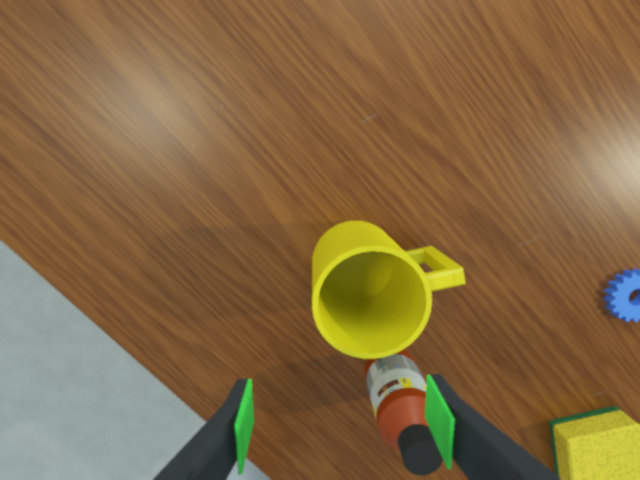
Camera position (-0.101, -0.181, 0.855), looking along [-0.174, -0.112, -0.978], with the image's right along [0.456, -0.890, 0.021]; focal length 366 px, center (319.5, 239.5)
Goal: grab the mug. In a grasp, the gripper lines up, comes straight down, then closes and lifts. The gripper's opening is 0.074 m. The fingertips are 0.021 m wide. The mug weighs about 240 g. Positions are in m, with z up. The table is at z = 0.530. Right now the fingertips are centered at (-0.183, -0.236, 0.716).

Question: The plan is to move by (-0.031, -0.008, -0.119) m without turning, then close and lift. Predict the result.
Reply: A finger hits the mug on the way in.

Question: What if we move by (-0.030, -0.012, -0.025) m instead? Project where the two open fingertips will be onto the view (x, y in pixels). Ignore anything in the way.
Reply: (257, 424) and (401, 420)

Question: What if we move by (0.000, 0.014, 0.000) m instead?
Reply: (222, 387) and (397, 383)

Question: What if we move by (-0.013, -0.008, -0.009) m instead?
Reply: (259, 417) and (420, 413)

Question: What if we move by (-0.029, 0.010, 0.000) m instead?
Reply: (204, 444) and (373, 440)
